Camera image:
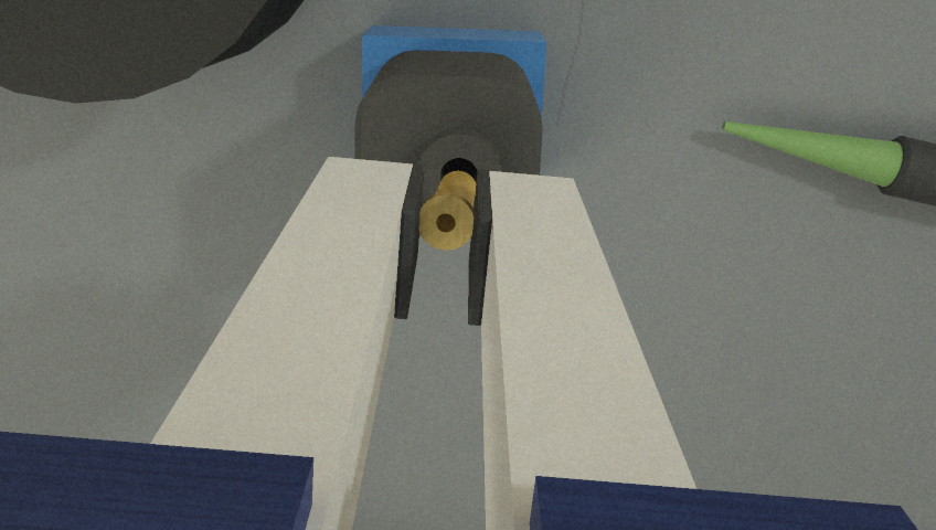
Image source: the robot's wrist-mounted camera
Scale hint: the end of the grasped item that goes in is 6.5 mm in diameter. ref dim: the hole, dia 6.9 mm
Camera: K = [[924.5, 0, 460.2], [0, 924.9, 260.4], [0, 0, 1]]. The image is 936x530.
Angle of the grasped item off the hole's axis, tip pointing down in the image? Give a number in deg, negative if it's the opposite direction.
1
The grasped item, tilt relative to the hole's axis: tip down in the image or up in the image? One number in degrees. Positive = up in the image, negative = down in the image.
-1
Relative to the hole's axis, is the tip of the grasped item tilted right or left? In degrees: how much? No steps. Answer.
4° right
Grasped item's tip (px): [458, 189]
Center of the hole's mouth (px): [459, 176]
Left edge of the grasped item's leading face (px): [439, 188]
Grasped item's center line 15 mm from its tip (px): [449, 213]
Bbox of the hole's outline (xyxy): [440, 158, 478, 194]
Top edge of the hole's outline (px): [459, 157]
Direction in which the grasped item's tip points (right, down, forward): [0.09, -0.33, 0.94]
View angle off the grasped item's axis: 16°
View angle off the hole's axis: 15°
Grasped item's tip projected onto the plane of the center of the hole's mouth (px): [458, 176]
